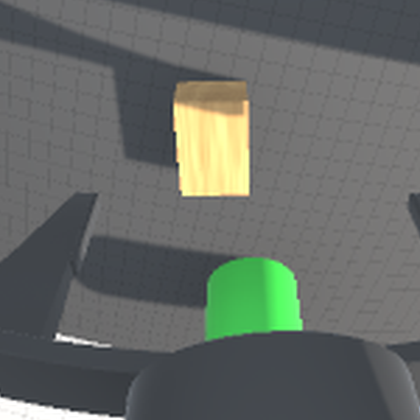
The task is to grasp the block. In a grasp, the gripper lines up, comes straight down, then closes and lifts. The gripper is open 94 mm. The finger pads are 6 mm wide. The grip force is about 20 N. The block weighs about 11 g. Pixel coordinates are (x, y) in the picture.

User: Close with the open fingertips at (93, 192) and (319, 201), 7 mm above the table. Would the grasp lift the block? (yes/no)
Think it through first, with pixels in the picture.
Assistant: Way in: clear.
Between the pads: nothing. They close 7 mm to the side of it.
Answer: no
